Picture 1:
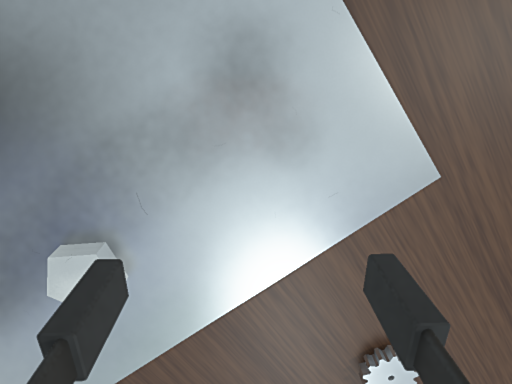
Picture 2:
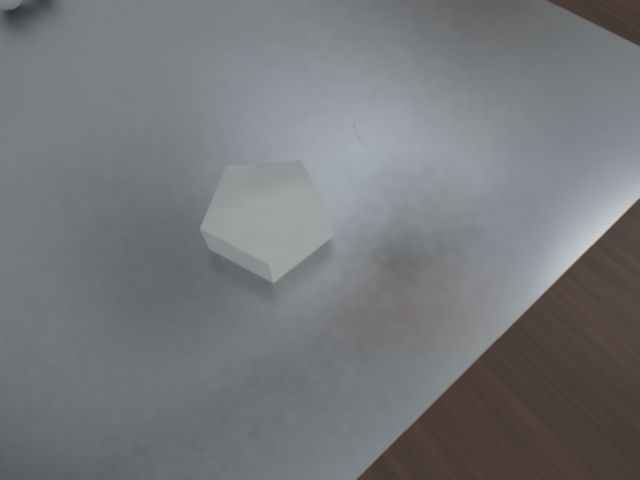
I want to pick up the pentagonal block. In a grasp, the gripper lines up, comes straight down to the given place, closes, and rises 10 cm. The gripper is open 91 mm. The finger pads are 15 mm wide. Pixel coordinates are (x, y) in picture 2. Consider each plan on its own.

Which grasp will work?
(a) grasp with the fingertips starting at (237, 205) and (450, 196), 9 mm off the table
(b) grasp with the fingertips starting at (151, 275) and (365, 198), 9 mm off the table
(b)
